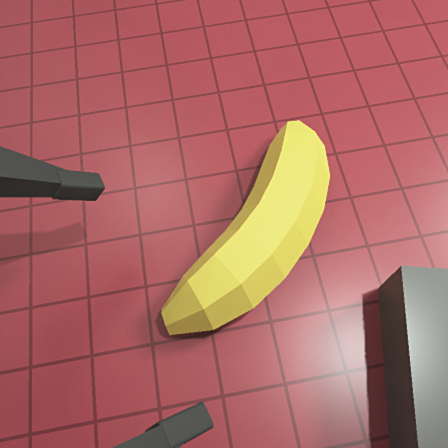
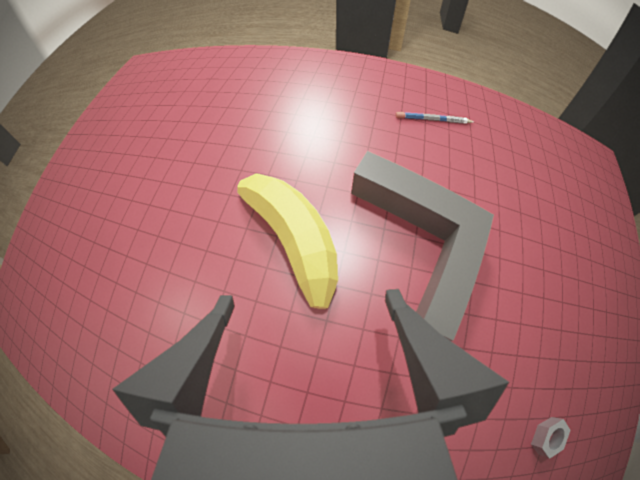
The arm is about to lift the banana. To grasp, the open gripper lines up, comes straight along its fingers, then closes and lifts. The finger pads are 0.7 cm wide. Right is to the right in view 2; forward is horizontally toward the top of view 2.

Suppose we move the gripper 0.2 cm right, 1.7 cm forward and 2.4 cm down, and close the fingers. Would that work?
No
